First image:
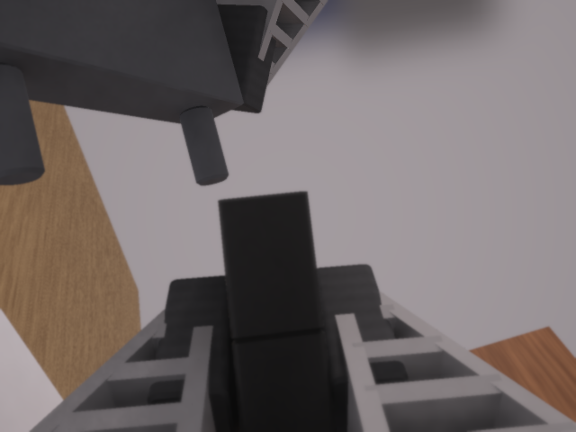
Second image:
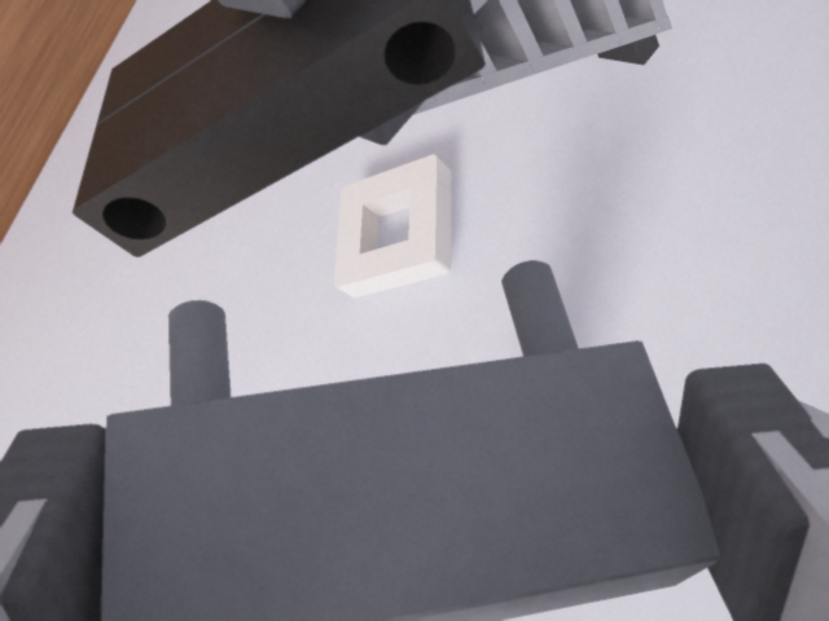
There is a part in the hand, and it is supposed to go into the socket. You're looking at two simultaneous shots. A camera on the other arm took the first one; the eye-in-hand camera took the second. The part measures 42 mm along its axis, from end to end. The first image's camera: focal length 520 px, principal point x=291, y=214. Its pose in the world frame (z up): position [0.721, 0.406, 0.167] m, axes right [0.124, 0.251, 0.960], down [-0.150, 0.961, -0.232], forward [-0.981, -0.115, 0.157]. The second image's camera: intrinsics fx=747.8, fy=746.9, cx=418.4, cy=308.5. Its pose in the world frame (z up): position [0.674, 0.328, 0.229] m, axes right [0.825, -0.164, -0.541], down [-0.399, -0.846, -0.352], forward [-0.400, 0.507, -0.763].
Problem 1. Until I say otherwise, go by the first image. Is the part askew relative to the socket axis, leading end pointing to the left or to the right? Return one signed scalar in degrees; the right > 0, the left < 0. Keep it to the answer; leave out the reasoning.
9.0
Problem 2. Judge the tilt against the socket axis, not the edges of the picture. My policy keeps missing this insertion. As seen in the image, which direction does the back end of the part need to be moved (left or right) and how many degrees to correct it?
Right, 9.0 degrees
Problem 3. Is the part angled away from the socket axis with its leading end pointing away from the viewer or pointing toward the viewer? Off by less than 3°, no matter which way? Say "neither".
neither
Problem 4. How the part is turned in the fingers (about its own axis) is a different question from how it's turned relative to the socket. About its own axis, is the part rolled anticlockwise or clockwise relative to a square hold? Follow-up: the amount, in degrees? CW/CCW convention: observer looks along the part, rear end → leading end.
clockwise, 5.5°
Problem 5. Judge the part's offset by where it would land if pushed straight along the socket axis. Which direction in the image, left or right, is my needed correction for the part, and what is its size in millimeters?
Right, 20.9 mm
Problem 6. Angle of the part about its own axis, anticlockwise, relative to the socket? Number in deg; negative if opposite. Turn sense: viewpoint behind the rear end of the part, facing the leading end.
-34.3
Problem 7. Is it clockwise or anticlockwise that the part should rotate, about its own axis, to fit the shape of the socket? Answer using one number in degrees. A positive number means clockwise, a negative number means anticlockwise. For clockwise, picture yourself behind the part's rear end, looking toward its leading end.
-34.3
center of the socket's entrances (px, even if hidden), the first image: x=260, y=223
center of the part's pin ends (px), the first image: x=136, y=180
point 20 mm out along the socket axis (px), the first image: x=249, y=115
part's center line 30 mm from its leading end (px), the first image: x=97, y=23
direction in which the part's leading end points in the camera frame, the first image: [0.26, 0.96, -0.09]
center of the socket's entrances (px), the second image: x=264, y=143
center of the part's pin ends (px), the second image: x=367, y=291
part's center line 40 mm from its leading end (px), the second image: x=424, y=602
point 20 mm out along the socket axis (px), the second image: x=257, y=267
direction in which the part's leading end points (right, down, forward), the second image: [-0.19, -0.84, 0.50]
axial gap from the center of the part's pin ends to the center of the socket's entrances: 9.9 mm
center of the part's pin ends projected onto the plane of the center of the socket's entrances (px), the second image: x=363, y=237
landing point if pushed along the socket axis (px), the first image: x=140, y=236
